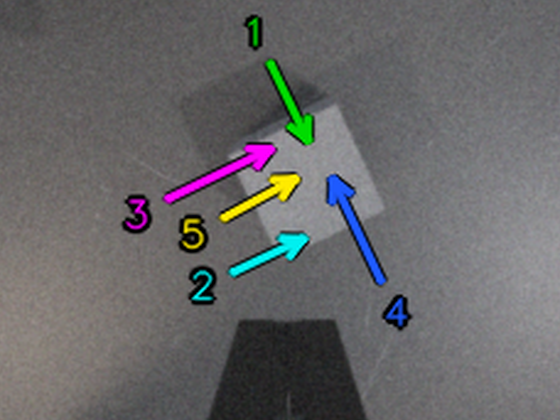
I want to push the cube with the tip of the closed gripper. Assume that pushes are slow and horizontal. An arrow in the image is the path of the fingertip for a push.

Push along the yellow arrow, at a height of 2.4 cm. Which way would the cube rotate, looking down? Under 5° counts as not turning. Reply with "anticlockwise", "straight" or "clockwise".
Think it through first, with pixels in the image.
The push goes from [223, 217] to [295, 179].
In the image, it goes mostly right.
The center of mass is at [306, 172].
The push's line passes through the center of mass.
Pushing right, through the center of mass, slides it with almost no turn.
Answer: straight
